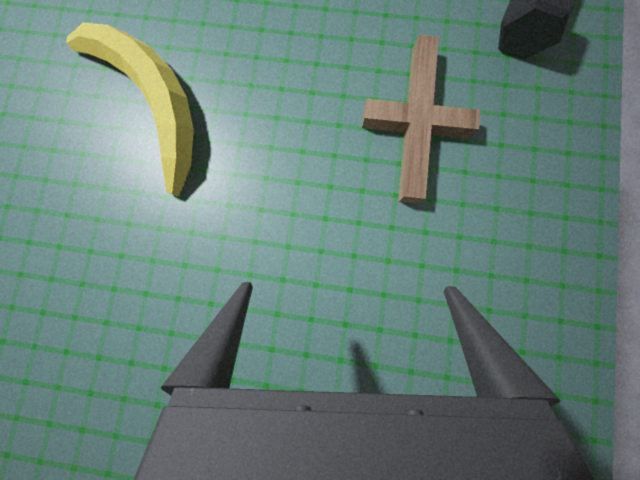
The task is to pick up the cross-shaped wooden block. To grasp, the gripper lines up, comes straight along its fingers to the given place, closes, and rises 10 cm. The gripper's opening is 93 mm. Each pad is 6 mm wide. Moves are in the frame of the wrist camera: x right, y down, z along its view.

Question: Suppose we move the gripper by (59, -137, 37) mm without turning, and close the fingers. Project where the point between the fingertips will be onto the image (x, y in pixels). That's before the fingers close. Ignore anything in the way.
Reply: (434, 60)

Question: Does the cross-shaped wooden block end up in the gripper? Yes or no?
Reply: No

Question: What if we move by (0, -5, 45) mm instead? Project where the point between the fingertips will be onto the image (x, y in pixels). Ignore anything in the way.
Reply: (339, 266)

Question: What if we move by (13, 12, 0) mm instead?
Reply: (374, 312)

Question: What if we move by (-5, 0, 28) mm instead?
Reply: (333, 278)
